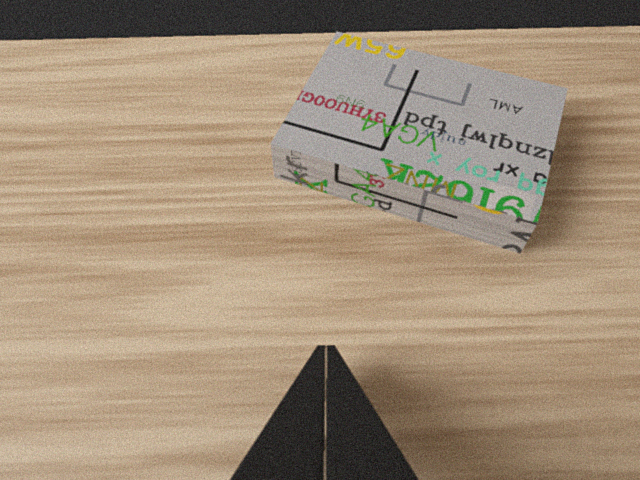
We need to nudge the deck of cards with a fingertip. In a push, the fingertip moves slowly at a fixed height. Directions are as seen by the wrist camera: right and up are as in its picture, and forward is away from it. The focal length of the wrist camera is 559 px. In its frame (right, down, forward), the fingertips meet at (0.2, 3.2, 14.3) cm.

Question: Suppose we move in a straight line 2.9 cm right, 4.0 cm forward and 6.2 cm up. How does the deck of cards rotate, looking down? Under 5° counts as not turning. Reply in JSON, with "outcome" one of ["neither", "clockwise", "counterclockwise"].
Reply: {"outcome": "neither"}

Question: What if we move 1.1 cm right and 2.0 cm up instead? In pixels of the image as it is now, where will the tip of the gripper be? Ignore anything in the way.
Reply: (367, 289)

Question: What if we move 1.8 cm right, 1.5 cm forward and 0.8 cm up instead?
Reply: (388, 328)

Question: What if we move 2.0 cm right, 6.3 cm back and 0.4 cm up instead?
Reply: (469, 440)

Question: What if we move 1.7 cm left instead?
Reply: (261, 366)

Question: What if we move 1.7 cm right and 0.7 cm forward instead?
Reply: (389, 360)
